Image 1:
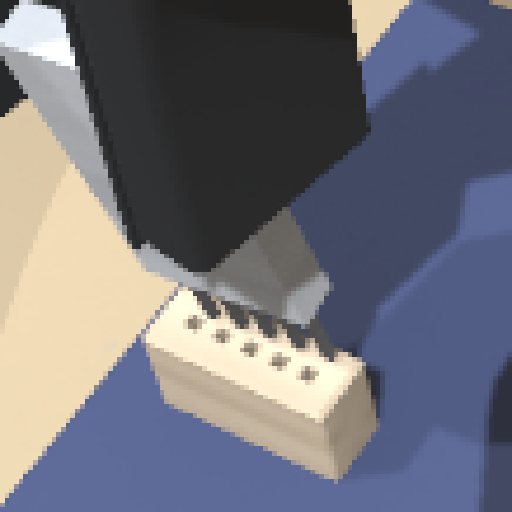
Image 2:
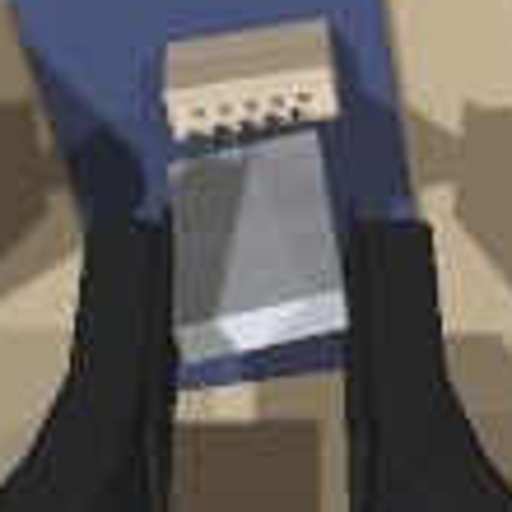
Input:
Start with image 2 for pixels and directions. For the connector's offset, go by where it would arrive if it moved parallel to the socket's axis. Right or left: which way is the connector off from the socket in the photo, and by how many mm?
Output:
Left, 1 mm
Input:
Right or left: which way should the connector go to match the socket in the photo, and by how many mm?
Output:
Right, 1 mm
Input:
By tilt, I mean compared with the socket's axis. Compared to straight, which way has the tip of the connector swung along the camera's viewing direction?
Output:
Away from the camera
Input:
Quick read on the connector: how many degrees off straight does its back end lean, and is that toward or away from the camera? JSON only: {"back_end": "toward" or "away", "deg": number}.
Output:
{"back_end": "toward", "deg": 9}
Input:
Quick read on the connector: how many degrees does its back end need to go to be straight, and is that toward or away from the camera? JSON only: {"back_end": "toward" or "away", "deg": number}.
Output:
{"back_end": "away", "deg": 9}
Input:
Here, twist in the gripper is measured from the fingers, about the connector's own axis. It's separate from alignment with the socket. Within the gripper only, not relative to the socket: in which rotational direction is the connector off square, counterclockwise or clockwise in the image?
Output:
Counterclockwise
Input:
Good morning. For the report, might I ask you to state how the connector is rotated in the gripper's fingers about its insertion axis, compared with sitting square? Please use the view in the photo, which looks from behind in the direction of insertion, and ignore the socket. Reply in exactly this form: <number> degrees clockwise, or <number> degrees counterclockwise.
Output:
13 degrees counterclockwise
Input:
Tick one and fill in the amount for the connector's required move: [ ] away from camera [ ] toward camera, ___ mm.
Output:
Toward camera, 1 mm
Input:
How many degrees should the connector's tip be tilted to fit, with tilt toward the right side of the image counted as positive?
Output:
3°
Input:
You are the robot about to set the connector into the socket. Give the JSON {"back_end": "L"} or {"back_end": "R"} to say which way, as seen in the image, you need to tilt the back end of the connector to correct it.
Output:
{"back_end": "L"}
